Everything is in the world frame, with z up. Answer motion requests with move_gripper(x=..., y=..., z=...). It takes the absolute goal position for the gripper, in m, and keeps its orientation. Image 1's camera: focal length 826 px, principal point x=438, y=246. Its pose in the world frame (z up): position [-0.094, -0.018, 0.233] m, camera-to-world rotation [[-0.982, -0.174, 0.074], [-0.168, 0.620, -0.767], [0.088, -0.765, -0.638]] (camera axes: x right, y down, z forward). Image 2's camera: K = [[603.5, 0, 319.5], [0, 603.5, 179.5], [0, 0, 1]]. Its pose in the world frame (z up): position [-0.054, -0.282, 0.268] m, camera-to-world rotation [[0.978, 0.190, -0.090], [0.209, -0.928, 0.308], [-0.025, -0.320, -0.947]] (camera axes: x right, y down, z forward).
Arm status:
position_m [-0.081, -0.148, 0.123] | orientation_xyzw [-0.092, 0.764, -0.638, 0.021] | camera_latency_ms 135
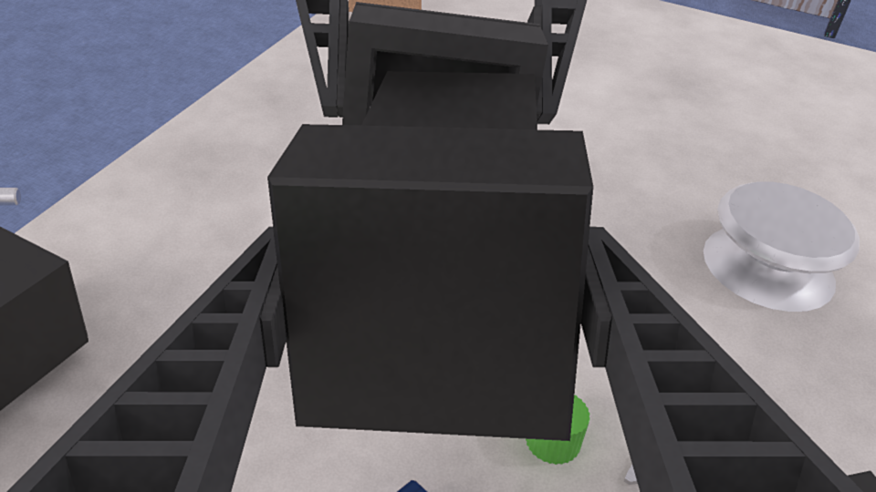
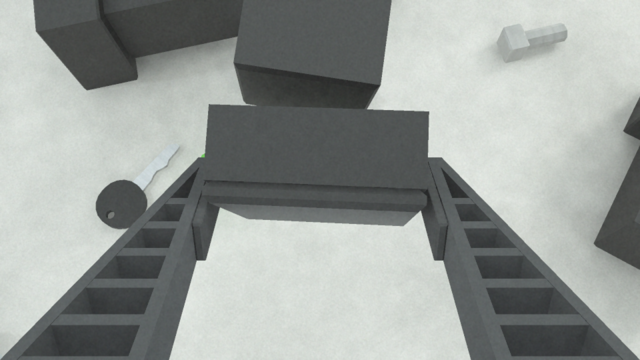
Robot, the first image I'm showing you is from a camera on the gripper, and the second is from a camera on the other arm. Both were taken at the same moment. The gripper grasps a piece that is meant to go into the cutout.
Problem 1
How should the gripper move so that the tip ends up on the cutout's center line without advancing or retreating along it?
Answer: move_gripper(x=-0.075, y=-0.147, z=0.122)
